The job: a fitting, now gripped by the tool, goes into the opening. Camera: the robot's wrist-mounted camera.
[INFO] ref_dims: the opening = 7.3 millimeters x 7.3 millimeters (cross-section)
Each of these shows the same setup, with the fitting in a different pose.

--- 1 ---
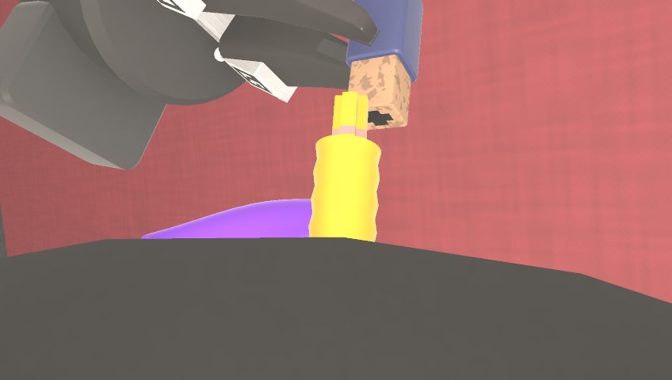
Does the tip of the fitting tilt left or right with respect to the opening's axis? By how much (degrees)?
2.9° left
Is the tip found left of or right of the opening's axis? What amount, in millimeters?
6.1 mm left
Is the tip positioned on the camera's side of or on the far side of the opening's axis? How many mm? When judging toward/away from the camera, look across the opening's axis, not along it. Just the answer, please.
10.5 mm to the camera's side

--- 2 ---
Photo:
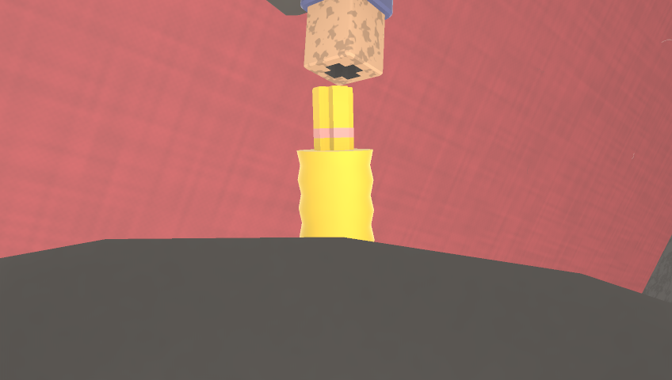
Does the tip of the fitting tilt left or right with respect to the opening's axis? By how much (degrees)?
4.5° left
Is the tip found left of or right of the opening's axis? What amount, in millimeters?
2.0 mm left
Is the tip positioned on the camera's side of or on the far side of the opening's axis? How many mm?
3.6 mm to the camera's side

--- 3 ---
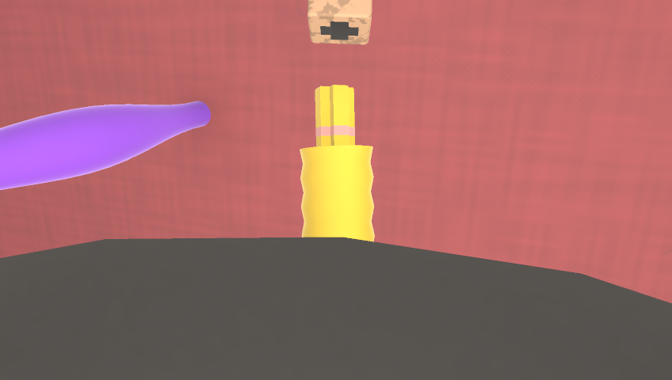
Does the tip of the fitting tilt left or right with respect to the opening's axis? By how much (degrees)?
3.6° left
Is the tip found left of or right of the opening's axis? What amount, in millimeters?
0.5 mm left
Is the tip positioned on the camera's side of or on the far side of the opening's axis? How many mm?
3.3 mm to the far side

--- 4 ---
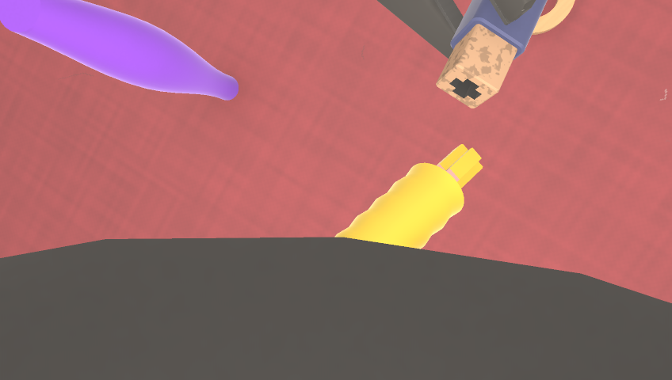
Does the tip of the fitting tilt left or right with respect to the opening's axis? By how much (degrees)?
19.1° right
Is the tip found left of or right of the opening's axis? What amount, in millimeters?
7.4 mm right
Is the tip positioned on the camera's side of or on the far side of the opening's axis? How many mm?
1.0 mm to the camera's side

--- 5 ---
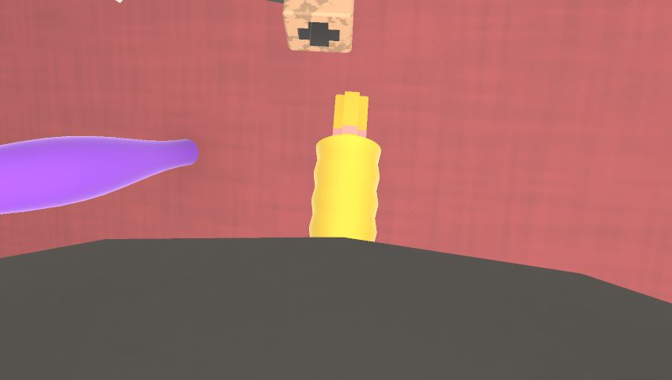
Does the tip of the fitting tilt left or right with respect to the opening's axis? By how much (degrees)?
1.0° right
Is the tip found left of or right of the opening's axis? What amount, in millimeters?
7.1 mm right
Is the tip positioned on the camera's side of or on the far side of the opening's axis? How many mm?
20.6 mm to the far side

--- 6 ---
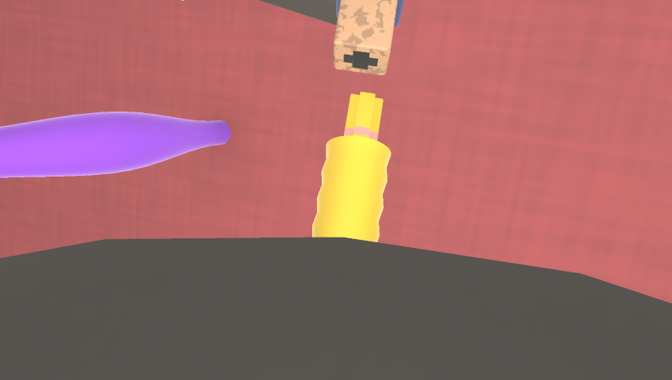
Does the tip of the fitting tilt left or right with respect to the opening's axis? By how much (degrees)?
0.4° right
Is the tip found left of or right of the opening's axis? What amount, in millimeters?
2.5 mm right
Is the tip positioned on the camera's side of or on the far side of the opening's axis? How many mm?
2.4 mm to the far side

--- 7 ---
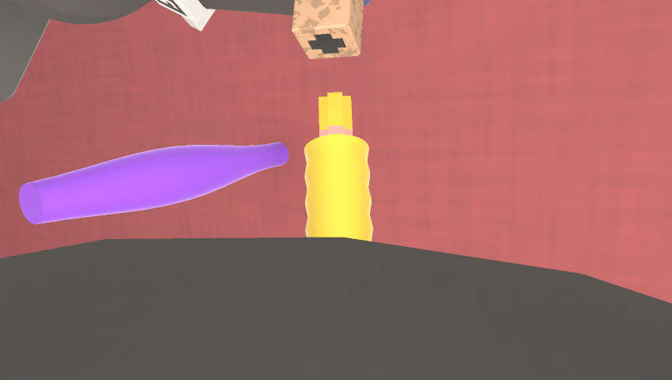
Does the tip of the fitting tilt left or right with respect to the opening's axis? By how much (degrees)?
5.9° left
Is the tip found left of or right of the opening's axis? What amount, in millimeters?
2.6 mm right
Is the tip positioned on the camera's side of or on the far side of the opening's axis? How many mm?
8.8 mm to the far side
